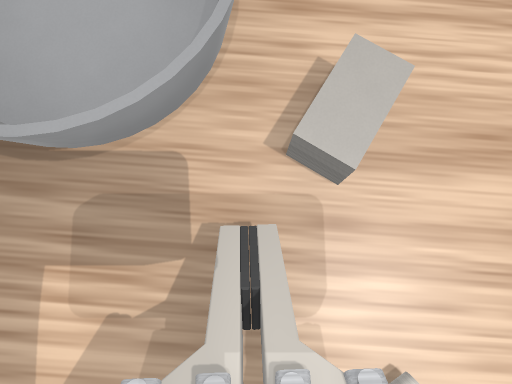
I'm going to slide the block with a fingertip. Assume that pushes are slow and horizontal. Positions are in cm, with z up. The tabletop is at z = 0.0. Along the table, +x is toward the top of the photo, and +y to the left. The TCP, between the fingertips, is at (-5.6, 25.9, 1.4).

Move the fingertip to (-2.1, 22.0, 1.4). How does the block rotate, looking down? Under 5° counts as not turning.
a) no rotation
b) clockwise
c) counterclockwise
c
